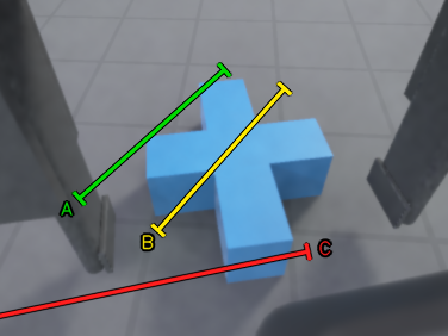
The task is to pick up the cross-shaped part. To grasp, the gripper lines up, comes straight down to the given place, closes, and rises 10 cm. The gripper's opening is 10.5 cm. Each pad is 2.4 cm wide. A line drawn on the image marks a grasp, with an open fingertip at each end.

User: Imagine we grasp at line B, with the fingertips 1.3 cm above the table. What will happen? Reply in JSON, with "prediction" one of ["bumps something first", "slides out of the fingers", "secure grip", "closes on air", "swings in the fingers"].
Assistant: {"prediction": "secure grip"}
